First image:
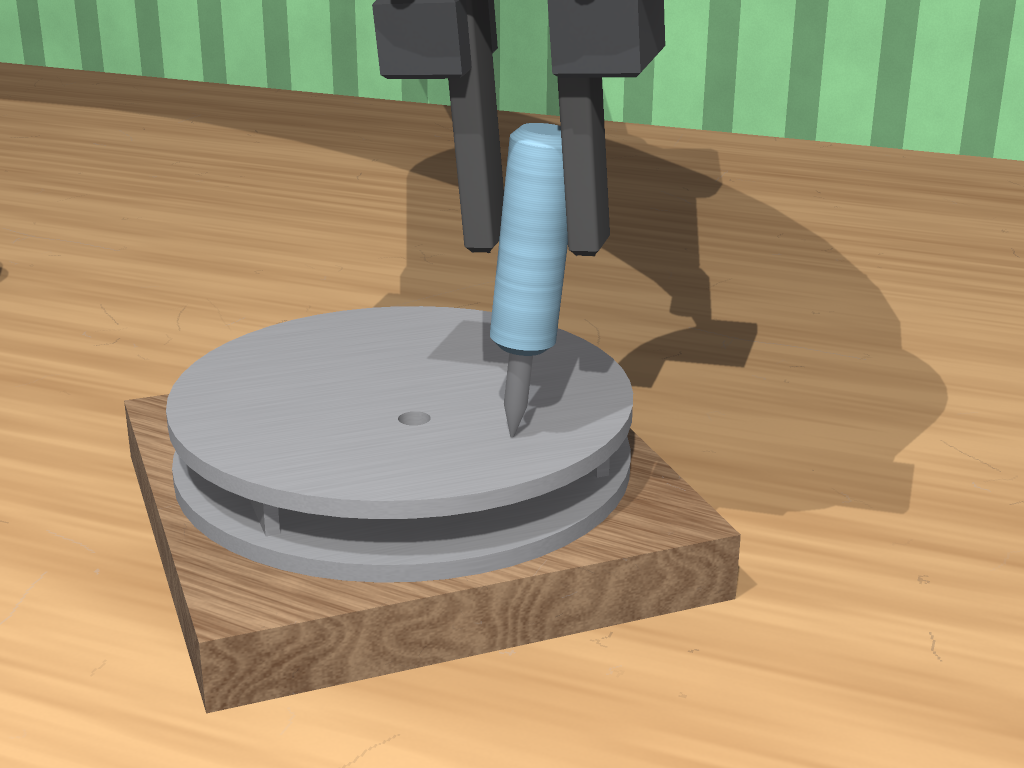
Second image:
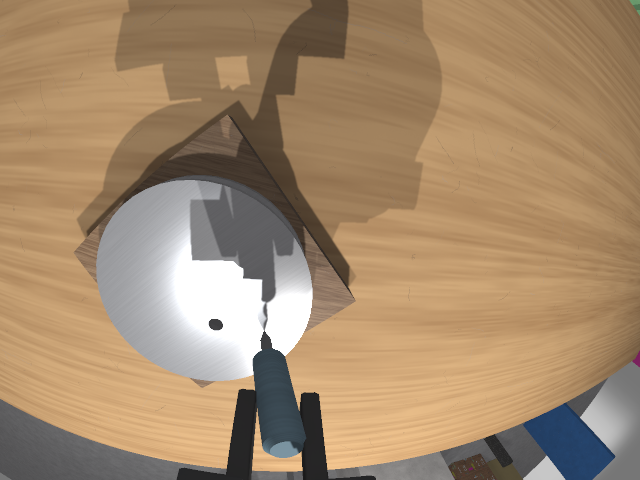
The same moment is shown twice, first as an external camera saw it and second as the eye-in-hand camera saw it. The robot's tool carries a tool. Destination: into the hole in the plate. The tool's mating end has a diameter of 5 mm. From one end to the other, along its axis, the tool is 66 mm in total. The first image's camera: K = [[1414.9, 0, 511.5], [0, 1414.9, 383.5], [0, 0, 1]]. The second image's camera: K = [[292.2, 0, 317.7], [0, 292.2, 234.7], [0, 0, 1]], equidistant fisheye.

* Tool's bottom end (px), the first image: (512, 436)
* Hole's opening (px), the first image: (414, 418)
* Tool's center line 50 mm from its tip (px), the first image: (537, 210)
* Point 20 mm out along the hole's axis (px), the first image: (412, 333)
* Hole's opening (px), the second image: (215, 324)
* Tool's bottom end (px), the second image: (264, 331)
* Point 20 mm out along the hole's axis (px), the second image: (209, 351)
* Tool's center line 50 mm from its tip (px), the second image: (278, 411)
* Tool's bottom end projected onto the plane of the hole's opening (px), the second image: (264, 331)
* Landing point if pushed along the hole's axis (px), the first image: (512, 437)
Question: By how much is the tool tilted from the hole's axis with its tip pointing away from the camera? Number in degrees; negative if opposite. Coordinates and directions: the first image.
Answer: -1
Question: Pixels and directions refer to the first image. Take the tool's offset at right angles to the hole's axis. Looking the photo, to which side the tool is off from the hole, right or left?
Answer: Right
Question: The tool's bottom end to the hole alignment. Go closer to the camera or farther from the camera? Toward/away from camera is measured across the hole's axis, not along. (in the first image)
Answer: Farther
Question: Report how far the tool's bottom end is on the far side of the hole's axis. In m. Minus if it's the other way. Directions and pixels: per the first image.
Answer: -0.0100
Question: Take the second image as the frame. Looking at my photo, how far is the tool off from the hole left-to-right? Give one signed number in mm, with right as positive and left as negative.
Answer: +23.3 mm
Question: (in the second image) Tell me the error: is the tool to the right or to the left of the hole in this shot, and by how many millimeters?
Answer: To the right, 23.3 millimeters
